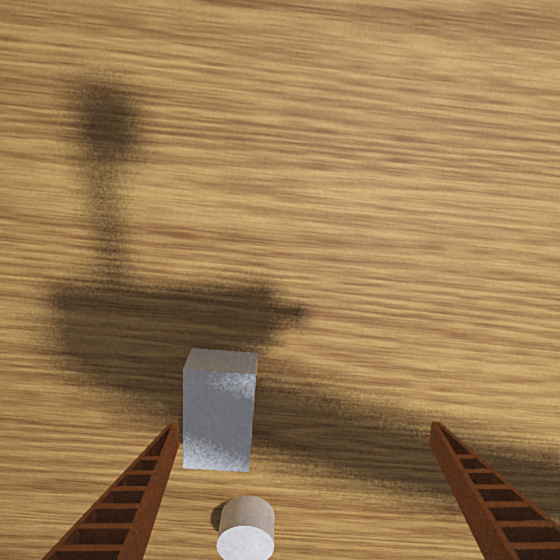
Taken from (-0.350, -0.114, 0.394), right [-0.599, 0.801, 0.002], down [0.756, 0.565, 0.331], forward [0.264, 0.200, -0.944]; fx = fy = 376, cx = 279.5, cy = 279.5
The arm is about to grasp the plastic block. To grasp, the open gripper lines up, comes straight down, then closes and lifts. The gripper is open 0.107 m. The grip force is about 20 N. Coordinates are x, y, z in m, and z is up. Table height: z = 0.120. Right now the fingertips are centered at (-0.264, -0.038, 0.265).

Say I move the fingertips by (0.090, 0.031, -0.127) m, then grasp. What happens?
A finger hits the plastic block on the way in.
